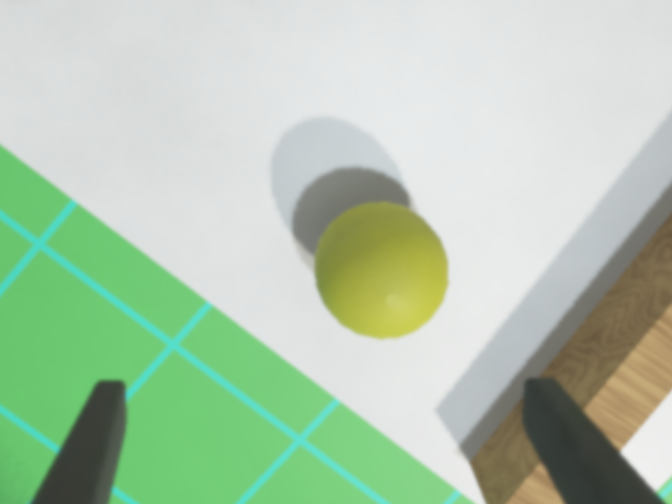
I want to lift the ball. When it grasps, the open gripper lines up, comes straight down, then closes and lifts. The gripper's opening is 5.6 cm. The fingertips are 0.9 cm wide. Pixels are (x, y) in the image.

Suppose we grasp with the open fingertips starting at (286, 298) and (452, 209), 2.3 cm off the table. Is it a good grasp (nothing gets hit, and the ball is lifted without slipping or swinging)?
Yes.
